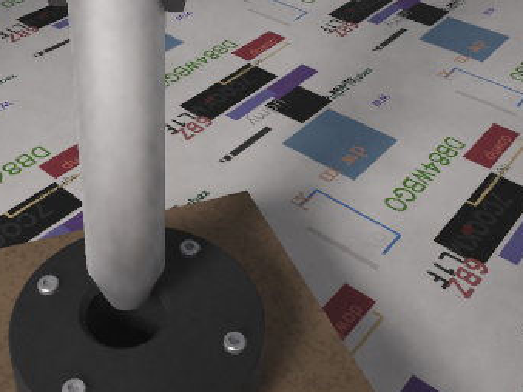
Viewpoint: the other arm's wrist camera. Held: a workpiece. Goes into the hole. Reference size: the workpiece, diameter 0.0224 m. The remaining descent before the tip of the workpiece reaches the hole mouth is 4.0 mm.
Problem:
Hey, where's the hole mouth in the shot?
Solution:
(124, 309)
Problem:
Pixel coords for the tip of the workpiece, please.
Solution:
(127, 294)
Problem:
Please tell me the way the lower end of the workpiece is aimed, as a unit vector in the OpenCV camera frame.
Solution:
[-0.01, 0.87, 0.49]
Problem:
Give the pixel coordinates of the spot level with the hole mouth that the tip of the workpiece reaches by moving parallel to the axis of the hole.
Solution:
(127, 303)
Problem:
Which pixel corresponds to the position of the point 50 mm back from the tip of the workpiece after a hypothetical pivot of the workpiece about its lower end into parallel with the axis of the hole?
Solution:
(120, 161)
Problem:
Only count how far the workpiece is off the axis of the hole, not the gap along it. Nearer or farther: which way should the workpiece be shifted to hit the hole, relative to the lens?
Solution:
Nearer
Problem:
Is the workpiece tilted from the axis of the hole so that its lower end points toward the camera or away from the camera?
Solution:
toward
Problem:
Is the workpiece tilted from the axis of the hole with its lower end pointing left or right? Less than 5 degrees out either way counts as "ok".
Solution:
ok
